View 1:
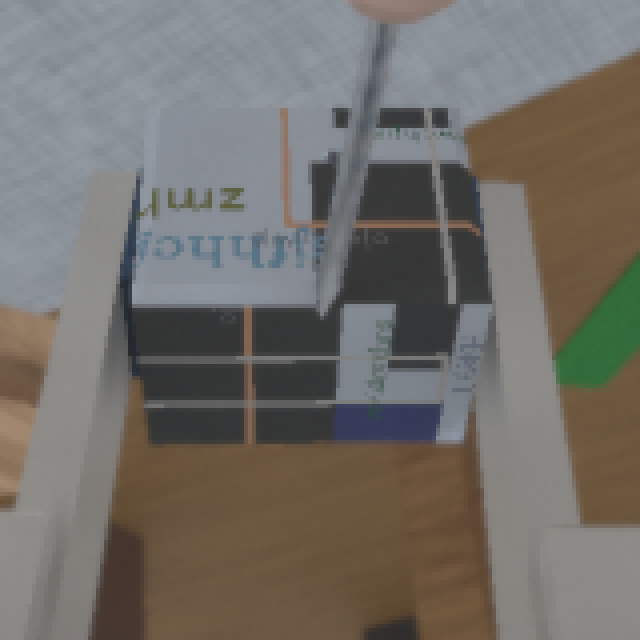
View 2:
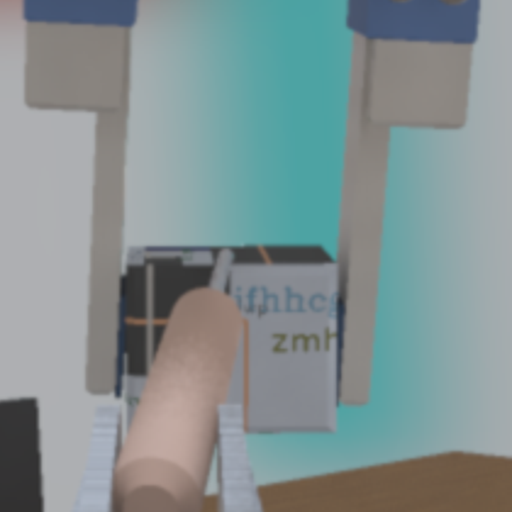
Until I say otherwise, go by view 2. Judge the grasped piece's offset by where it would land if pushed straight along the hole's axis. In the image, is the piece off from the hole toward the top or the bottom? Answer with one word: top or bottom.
top

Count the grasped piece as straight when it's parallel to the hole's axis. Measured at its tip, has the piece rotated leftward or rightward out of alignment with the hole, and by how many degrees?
Rightward, 8°

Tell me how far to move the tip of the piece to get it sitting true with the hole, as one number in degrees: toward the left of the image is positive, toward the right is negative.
8°

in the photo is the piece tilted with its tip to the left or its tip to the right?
right

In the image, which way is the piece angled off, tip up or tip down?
Tip up

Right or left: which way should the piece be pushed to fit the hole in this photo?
It should be pushed to the left.
